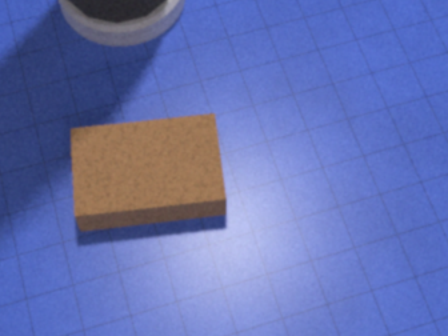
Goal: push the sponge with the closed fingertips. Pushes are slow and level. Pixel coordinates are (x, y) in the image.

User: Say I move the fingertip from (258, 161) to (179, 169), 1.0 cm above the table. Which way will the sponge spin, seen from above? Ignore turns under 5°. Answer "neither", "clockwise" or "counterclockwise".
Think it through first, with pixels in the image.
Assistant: In the image, it goes mostly left.
The center of mass is at (148, 171).
The push's line passes through the center of mass.
Pushing left, through the center of mass, slides it with almost no turn.
Answer: neither
